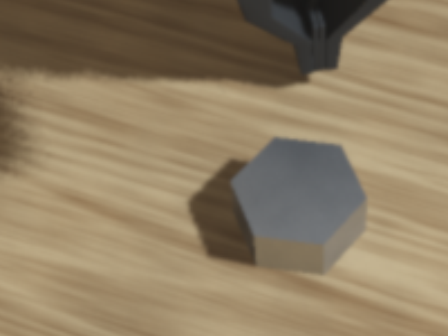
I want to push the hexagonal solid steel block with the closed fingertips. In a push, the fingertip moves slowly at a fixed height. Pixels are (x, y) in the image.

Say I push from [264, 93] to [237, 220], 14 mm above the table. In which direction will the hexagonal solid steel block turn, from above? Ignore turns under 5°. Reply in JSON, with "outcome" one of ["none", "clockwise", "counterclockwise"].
{"outcome": "counterclockwise"}

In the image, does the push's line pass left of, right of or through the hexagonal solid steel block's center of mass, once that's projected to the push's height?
Left of it

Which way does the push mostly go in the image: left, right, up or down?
down
